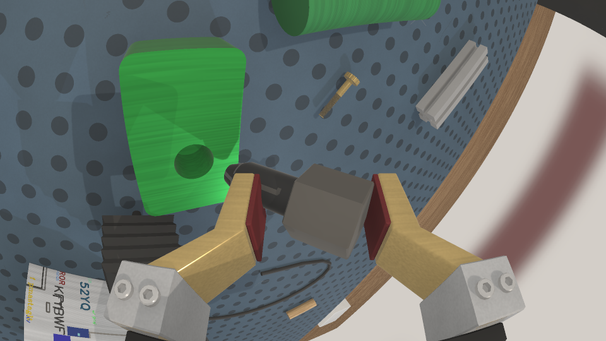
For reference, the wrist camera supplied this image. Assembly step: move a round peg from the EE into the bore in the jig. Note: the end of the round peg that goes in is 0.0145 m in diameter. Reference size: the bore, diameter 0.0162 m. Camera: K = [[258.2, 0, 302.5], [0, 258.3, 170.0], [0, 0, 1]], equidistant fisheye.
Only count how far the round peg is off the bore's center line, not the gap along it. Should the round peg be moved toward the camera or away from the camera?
toward the camera

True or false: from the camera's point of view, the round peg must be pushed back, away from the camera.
False

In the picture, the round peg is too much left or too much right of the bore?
Too much right

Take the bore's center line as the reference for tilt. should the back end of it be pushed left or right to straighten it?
left

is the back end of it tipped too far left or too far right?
right
